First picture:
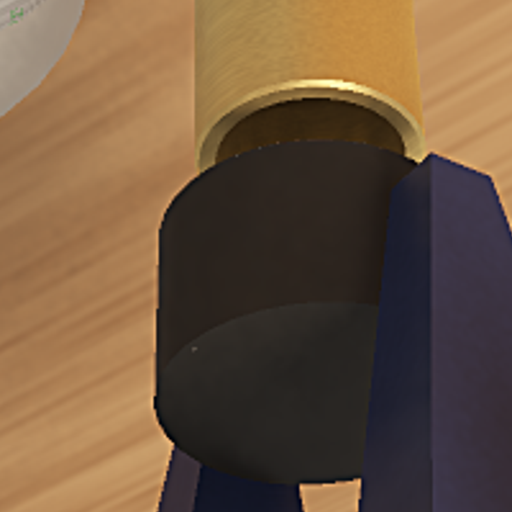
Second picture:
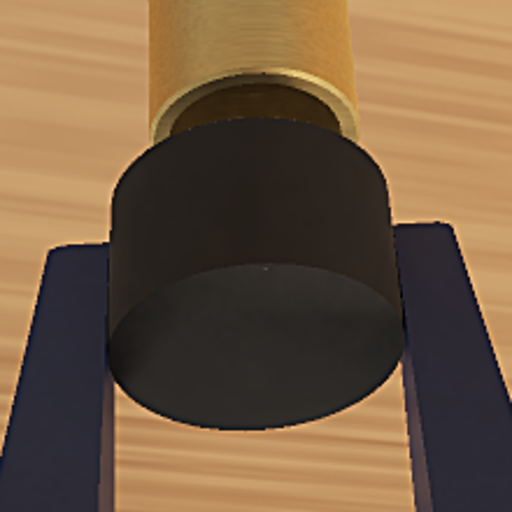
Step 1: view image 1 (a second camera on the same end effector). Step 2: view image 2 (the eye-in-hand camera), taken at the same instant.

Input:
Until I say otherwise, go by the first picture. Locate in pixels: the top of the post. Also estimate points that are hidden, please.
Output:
(311, 160)

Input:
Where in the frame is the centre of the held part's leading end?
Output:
(312, 235)

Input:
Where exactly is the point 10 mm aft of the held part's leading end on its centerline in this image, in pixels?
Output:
(317, 350)

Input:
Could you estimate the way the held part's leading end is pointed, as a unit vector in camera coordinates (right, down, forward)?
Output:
[-0.10, -0.70, 0.71]

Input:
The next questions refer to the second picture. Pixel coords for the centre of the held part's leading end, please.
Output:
(250, 204)

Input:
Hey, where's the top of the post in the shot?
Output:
(255, 140)

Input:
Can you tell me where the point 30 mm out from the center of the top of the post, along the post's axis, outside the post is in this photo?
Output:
(273, 466)

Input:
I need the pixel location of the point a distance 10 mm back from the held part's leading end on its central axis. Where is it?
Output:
(255, 309)

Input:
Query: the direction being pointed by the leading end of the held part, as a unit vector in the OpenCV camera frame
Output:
[-0.10, -0.70, 0.71]

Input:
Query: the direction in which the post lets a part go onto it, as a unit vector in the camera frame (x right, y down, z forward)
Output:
[-0.11, -0.70, 0.71]

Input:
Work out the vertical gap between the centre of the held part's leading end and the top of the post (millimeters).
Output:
6.4 mm

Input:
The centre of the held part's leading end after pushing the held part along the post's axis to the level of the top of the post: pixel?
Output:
(247, 143)

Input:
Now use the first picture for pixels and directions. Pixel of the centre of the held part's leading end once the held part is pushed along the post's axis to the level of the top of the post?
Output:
(309, 167)

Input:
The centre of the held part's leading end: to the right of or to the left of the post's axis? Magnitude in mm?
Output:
left, 0.1 mm

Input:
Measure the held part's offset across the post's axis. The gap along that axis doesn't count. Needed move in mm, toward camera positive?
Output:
0.7 mm
